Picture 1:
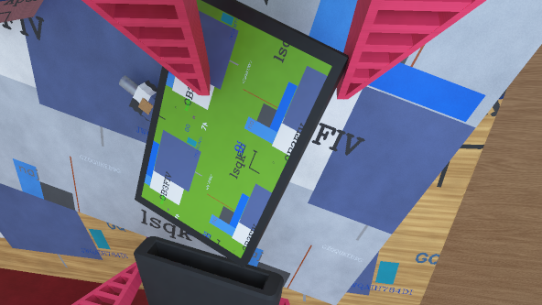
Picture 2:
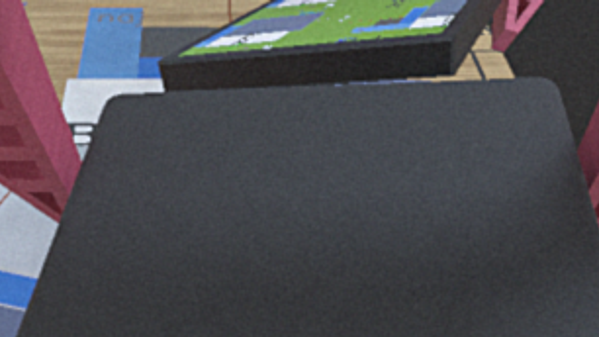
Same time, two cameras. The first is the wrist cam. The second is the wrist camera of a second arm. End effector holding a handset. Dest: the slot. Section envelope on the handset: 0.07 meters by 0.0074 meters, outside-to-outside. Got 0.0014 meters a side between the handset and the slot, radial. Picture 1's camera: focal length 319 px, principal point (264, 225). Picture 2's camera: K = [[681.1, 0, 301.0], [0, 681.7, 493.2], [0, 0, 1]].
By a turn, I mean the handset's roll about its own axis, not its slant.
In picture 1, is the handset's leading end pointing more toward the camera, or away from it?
away
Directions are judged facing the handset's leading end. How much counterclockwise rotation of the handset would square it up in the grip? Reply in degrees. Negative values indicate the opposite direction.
-22
